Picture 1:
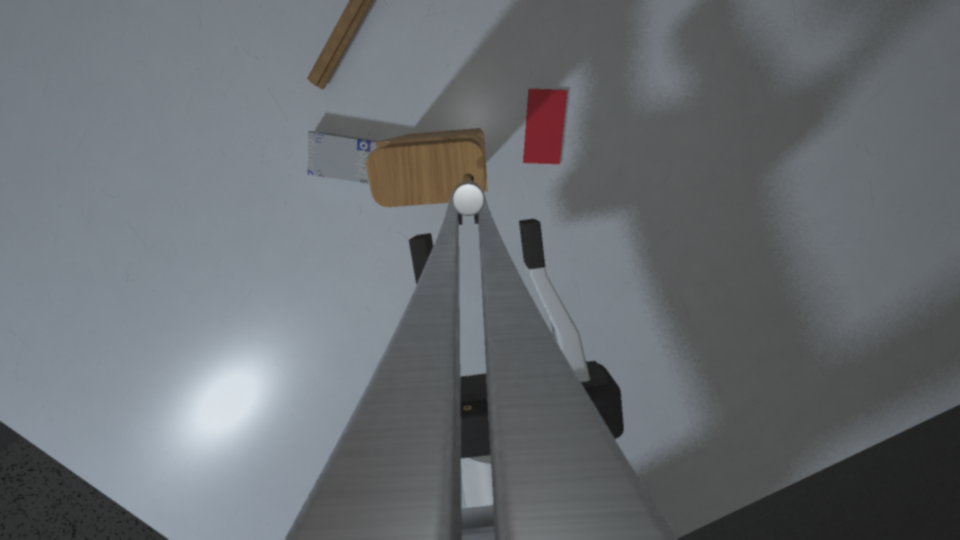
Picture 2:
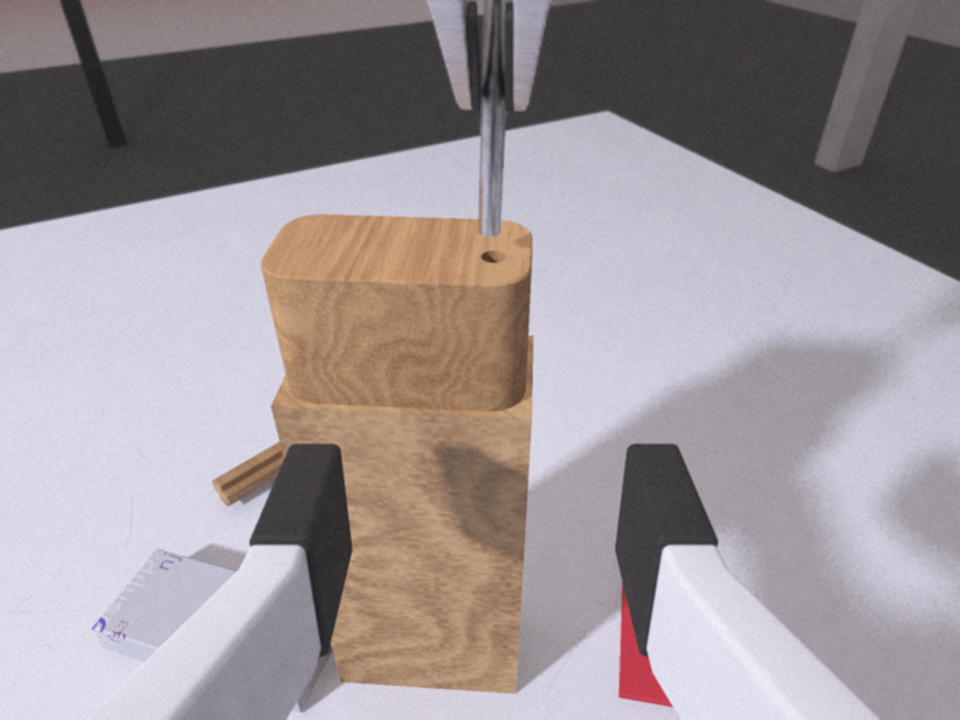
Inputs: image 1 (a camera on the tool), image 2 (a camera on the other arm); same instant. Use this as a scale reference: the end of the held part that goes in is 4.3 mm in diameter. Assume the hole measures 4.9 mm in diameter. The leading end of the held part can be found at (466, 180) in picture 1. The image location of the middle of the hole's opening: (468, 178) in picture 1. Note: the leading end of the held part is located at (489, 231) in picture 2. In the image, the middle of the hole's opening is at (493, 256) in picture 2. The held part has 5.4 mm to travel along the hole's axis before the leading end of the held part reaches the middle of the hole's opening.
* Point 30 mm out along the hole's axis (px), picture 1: (467, 189)
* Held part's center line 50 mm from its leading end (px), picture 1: (467, 195)
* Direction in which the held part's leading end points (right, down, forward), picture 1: [-0.03, -0.30, 0.95]
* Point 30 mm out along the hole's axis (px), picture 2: (494, 98)
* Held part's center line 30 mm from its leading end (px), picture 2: (495, 62)
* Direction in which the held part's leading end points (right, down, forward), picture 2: [-0.03, 0.81, 0.58]
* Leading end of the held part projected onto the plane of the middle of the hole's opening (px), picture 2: (489, 256)
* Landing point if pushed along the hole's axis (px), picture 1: (466, 179)
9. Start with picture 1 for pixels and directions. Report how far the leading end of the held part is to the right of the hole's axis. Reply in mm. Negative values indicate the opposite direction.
-0.8
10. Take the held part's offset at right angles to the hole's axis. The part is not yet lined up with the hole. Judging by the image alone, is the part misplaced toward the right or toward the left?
Toward the left
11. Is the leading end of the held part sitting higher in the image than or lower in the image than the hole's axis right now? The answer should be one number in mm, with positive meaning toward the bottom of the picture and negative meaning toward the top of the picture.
+0.1
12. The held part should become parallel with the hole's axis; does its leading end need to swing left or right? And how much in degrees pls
Right, 1.3 degrees
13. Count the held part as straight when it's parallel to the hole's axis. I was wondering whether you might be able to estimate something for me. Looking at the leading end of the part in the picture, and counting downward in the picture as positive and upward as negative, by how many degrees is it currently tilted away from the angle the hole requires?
+2.8°
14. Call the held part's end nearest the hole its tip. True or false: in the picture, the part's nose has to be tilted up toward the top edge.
True
